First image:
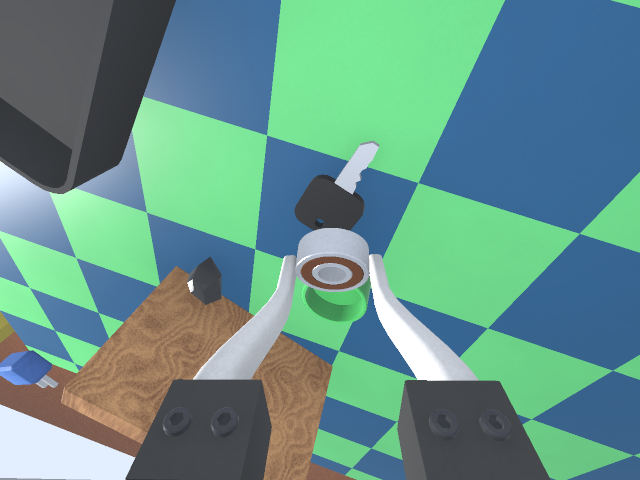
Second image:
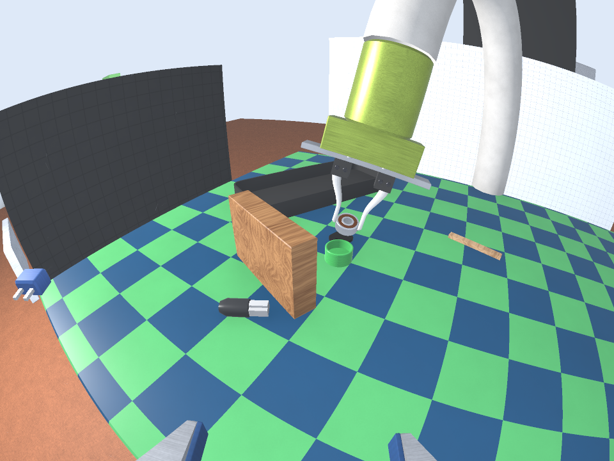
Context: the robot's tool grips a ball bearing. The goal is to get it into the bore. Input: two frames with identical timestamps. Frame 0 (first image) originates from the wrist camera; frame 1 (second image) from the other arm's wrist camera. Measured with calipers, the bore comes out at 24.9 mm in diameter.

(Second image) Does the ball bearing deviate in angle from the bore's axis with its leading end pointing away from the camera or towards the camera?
away
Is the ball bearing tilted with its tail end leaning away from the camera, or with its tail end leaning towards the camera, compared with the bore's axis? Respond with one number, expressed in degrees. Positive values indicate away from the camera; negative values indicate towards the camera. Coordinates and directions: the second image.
-17
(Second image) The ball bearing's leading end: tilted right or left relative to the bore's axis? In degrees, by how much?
left, 7 degrees
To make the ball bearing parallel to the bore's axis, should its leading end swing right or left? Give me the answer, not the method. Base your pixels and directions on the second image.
right
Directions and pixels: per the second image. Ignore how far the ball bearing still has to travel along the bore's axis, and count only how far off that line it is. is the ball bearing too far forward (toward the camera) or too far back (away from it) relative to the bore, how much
too far back, 30.9 mm
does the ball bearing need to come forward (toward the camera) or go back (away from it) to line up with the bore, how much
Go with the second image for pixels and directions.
forward, 30.9 mm
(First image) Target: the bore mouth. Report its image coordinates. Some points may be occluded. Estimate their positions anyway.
x=333, y=301
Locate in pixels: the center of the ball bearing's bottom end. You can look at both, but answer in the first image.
x=333, y=250
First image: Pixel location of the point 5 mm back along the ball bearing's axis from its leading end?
x=332, y=262
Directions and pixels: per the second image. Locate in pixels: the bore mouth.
x=339, y=246
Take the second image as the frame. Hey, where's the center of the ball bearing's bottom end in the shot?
x=346, y=227
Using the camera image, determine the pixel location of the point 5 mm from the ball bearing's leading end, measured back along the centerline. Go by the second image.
x=347, y=223
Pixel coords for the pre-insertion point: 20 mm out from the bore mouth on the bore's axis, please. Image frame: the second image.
x=340, y=229
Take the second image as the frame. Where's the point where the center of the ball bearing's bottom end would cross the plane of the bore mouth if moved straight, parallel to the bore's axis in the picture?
x=345, y=231
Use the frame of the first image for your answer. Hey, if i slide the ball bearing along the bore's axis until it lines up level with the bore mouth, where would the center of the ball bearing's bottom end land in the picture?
x=336, y=242
